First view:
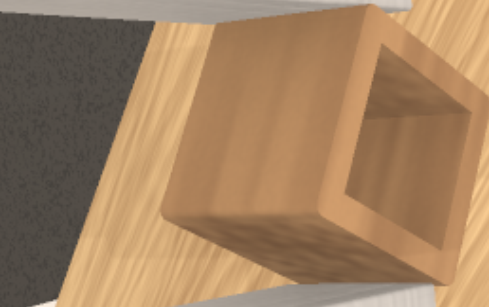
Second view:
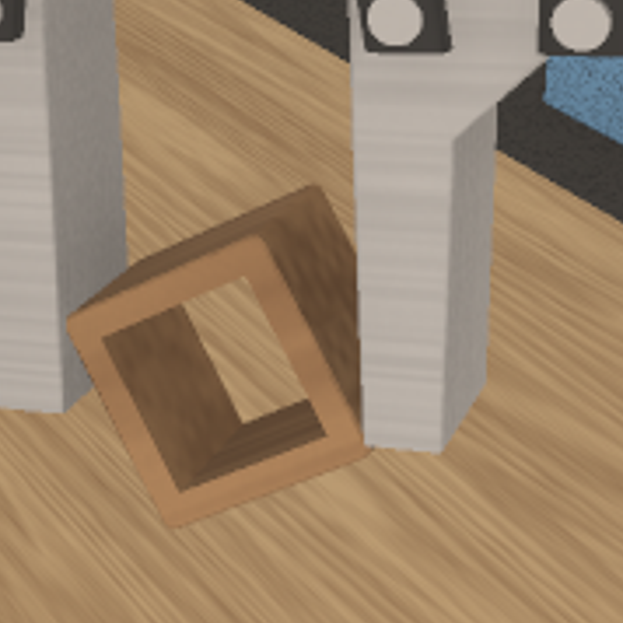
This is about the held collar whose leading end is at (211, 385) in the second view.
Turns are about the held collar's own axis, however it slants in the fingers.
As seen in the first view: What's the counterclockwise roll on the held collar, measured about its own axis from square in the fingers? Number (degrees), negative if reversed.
-26
